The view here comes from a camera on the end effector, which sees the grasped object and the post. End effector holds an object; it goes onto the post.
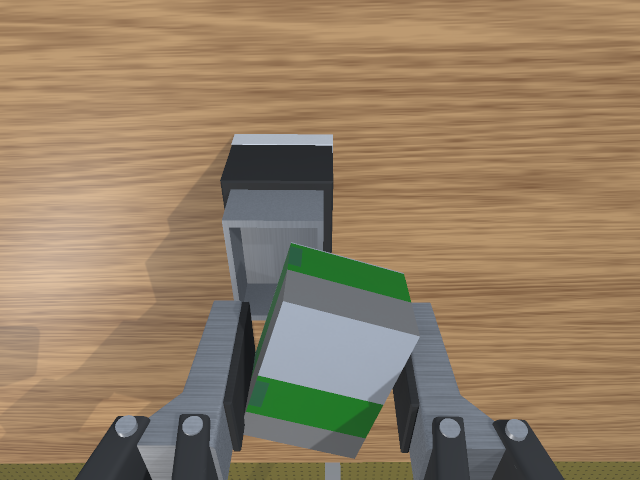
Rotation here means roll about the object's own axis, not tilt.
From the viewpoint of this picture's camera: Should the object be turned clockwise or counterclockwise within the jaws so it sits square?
counterclockwise
